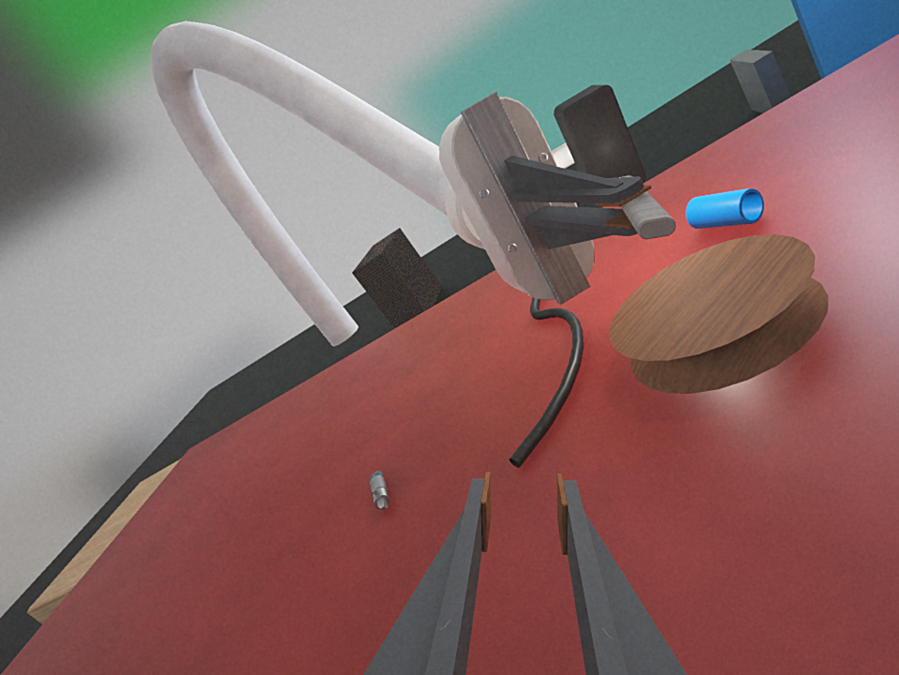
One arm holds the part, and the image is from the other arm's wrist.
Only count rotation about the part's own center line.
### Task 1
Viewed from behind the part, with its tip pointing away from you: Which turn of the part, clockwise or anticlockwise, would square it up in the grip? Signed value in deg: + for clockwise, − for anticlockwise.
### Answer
+17
